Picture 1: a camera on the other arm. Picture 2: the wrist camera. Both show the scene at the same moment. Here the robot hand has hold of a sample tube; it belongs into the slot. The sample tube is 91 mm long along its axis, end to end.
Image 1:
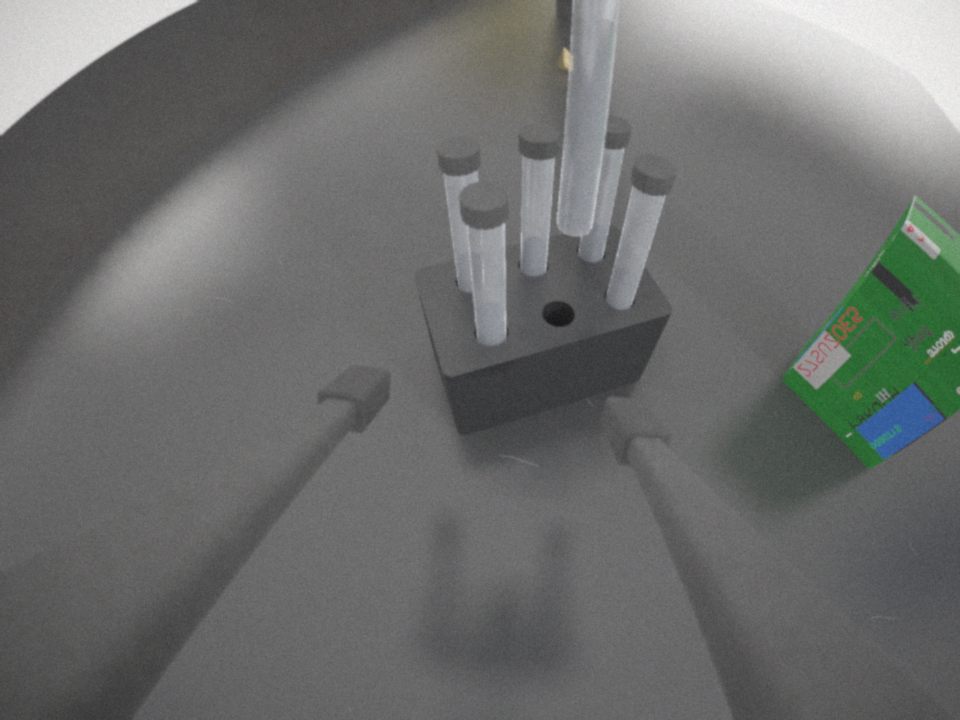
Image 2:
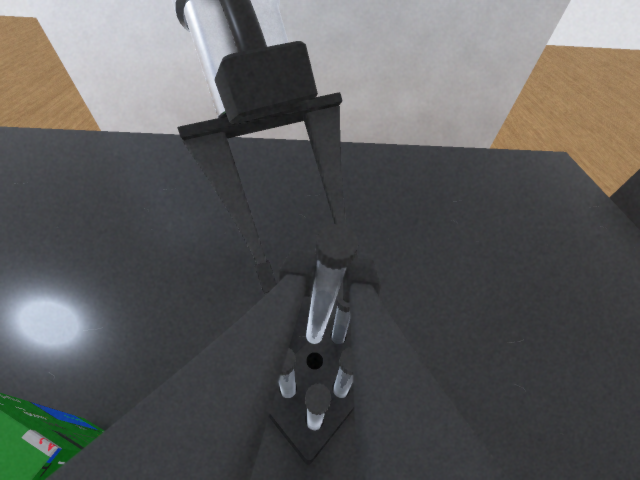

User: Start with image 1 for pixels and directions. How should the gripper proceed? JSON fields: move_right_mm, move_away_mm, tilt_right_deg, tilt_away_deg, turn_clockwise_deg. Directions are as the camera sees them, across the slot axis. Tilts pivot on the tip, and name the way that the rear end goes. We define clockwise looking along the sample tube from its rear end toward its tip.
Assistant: {"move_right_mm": -0.9, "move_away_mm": 1.3, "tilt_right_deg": 0, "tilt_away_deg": -8, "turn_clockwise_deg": 0}
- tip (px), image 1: [574, 227]
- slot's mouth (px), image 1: [558, 313]
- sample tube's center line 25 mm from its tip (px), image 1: [584, 133]
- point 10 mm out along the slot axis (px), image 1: [561, 292]
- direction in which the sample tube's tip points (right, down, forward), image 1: [0.02, 0.64, 0.77]
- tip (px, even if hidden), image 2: [314, 335]
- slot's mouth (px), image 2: [314, 360]
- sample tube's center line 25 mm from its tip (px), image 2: [318, 320]
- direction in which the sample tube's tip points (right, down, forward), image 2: [-0.08, 0.54, 0.84]
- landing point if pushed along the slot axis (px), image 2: [312, 359]
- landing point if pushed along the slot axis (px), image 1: [560, 317]
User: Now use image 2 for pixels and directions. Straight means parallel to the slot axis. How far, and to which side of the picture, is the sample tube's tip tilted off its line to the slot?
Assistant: 2.8° to the left
